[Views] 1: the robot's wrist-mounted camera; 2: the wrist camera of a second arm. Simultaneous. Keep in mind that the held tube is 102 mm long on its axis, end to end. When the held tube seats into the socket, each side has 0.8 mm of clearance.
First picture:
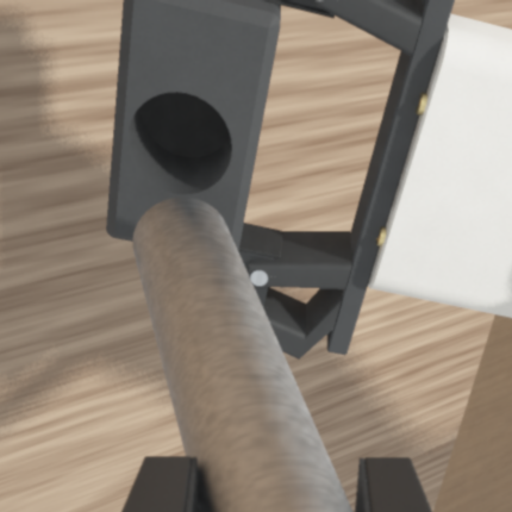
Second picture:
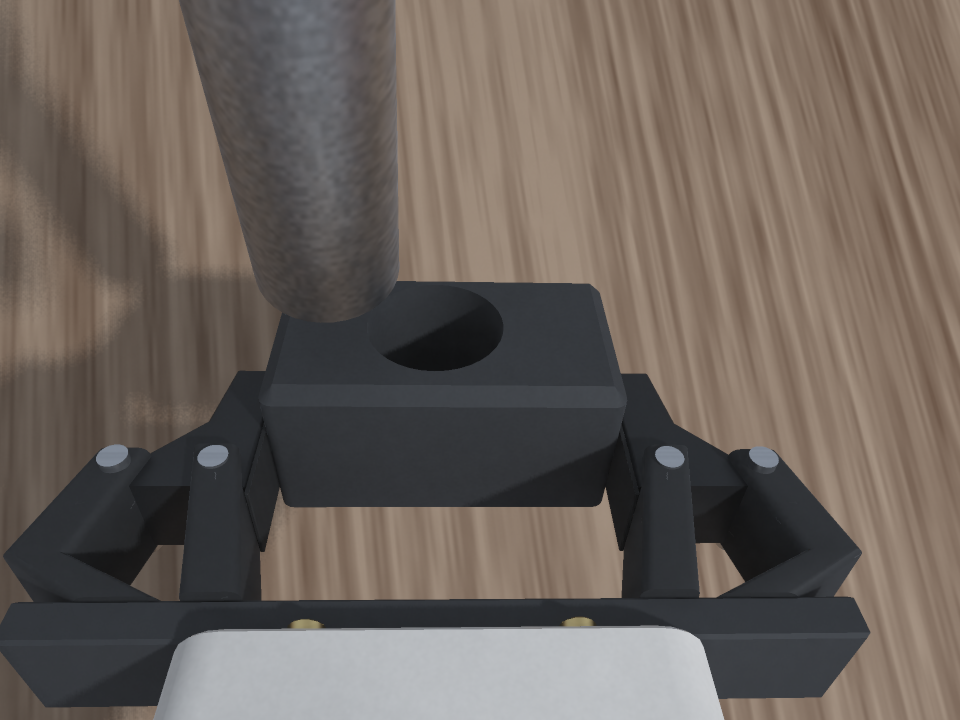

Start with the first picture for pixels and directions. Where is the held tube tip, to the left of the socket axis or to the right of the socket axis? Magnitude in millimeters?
right, 5 mm
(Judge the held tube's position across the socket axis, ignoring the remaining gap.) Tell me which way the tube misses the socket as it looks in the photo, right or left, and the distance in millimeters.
Right, 5 millimeters
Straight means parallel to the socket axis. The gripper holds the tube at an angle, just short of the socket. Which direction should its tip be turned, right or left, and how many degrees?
Right, 14 degrees
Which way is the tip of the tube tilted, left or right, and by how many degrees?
Left, 14 degrees
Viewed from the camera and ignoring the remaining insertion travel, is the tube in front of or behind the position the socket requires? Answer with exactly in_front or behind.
behind
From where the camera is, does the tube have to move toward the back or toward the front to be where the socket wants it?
front
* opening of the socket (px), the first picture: (180, 145)
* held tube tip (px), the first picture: (181, 242)
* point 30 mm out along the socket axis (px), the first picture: (166, 202)
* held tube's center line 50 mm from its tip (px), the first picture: (225, 368)
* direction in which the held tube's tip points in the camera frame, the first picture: [-0.28, -0.64, 0.72]
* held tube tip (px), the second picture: (327, 265)
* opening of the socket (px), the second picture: (435, 324)
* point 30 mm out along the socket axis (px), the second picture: (434, 163)
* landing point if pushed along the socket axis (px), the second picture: (337, 337)
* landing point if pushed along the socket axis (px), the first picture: (187, 214)
